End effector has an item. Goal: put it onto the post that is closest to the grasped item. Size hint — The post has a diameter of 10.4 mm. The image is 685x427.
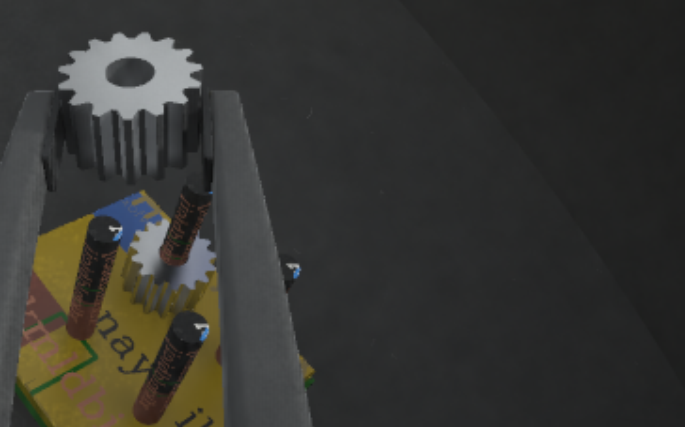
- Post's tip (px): (105,228)
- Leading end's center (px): (132,136)
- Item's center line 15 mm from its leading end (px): (130,87)
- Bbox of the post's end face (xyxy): [87, 215, 122, 242]
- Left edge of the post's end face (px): (88,224)
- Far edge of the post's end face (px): (108,216)
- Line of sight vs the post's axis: 40°
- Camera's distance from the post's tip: 19.8 cm
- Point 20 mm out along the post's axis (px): (117,183)
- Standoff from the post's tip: 0.0431 m
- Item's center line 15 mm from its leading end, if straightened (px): (145,89)
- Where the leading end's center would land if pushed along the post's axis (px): (104,243)
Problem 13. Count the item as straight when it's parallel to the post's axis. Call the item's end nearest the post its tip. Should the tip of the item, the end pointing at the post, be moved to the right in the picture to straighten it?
No
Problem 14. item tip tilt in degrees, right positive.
13
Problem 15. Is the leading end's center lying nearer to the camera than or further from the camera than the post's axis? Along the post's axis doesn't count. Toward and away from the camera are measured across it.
Nearer
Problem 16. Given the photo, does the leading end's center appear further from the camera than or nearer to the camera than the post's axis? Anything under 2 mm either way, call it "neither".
Nearer
